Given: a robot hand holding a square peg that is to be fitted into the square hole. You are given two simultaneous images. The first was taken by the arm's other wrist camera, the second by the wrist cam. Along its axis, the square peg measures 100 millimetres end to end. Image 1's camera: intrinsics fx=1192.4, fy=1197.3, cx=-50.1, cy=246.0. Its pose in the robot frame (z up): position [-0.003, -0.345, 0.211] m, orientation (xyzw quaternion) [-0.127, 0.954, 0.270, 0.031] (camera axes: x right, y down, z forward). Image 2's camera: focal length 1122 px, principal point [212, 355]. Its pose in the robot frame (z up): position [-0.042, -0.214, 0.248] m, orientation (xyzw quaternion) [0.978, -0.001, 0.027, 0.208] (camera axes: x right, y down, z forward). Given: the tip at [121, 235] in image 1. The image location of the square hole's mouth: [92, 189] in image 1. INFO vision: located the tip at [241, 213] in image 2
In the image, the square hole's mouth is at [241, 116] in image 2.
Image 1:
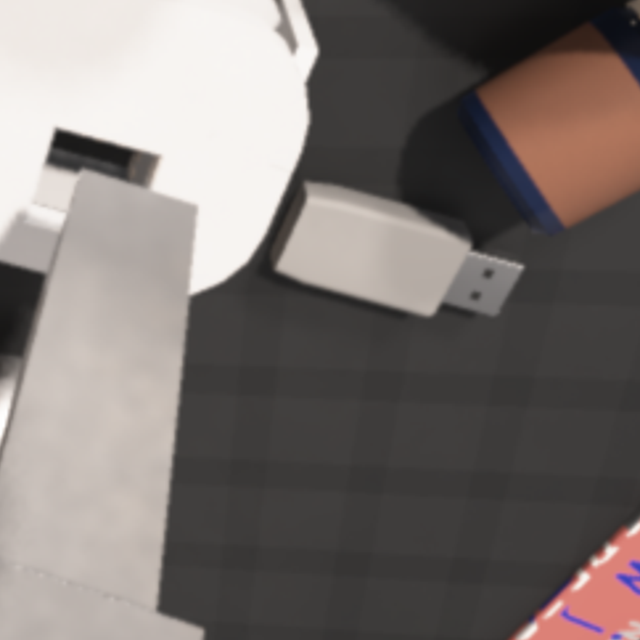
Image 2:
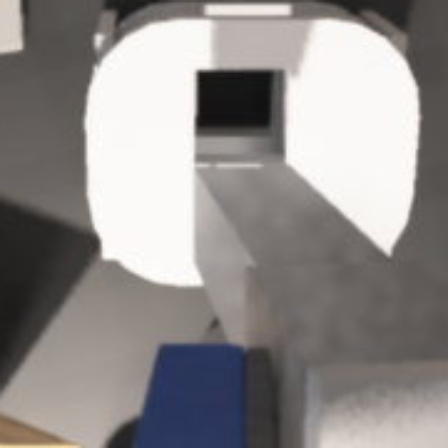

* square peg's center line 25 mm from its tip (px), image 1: [99, 347]
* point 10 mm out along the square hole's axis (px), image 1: [90, 220]
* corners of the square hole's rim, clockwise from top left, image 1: [54, 128], [160, 157], [127, 247], [26, 220]
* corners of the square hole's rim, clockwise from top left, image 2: [194, 69], [289, 69], [285, 162], [194, 162]
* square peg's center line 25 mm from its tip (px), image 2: [269, 253]
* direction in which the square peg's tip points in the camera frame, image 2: [-0.14, -0.34, 0.93]
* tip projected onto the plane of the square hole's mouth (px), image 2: [229, 168]
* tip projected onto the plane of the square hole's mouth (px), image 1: [123, 140]

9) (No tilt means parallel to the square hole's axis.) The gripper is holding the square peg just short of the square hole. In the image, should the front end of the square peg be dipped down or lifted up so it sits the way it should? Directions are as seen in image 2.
up

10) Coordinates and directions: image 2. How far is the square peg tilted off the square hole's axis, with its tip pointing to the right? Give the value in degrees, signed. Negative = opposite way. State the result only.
-5

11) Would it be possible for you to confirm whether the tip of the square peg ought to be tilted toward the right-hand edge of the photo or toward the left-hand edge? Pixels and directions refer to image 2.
It ought to be tilted toward the right-hand edge.

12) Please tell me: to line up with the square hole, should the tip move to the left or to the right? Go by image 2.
right

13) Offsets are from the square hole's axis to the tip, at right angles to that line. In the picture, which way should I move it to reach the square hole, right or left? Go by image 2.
right

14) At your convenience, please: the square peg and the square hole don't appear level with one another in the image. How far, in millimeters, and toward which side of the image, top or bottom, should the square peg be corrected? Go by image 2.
Toward the top, 9.7 mm

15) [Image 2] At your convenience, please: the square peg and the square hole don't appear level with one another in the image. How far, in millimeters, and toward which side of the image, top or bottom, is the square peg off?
Toward the bottom, 9.7 mm
